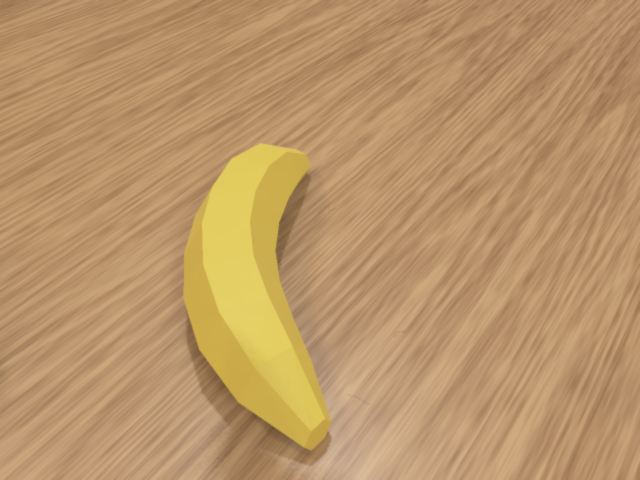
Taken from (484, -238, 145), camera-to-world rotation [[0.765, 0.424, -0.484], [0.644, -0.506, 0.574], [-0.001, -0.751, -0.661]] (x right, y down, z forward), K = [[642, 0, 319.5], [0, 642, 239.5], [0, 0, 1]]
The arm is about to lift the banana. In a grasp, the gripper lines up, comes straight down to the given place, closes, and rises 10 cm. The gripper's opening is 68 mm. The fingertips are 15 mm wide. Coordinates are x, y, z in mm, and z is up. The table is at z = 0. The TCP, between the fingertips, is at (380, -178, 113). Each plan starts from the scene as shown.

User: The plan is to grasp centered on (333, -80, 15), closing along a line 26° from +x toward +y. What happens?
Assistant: The fingers miss it, and close on air.

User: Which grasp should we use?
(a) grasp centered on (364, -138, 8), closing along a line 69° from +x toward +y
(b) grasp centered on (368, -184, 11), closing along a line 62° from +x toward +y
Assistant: (a)
